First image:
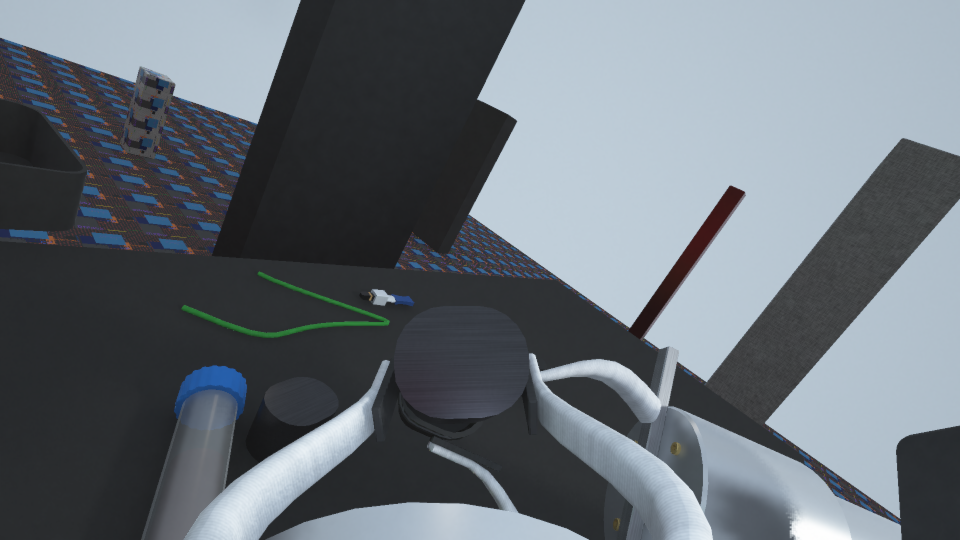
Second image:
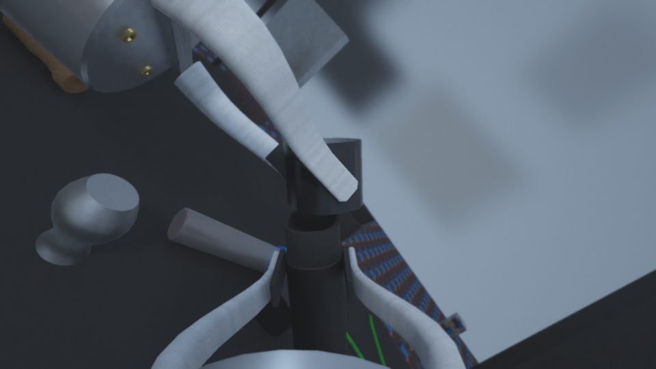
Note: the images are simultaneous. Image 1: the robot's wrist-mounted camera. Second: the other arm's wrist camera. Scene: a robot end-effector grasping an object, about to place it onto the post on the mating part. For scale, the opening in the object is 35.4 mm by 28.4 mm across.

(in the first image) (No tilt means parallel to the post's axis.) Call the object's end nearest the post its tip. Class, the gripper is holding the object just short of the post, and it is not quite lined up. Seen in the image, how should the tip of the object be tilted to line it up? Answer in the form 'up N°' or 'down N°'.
up 2°
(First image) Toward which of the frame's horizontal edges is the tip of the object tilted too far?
Toward the bottom edge
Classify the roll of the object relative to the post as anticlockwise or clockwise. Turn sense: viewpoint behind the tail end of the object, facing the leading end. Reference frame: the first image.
Anticlockwise
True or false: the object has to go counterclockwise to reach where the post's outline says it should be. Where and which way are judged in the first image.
False.
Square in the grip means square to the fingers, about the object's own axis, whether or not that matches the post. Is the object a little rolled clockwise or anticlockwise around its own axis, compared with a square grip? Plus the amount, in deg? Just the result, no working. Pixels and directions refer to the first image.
0°
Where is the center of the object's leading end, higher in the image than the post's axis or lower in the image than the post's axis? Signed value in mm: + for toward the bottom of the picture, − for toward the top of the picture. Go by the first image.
-6.1
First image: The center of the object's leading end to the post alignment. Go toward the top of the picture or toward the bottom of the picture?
Down
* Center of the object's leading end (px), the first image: (456, 375)
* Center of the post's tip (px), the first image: (446, 394)
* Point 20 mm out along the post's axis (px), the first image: (453, 389)
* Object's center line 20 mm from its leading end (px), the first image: (460, 365)
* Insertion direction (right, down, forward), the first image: [-0.17, 0.35, 0.92]
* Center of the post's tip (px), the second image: (312, 218)
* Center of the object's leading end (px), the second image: (324, 202)
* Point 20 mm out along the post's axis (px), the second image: (309, 179)
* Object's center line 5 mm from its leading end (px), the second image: (323, 192)
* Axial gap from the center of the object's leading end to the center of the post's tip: 8.0 mm
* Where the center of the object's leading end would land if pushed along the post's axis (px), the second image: (325, 217)
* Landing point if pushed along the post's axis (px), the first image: (453, 377)
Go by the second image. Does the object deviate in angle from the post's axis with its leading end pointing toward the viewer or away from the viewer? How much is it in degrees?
3° toward
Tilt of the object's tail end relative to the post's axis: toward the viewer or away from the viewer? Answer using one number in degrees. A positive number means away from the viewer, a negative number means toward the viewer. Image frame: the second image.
3
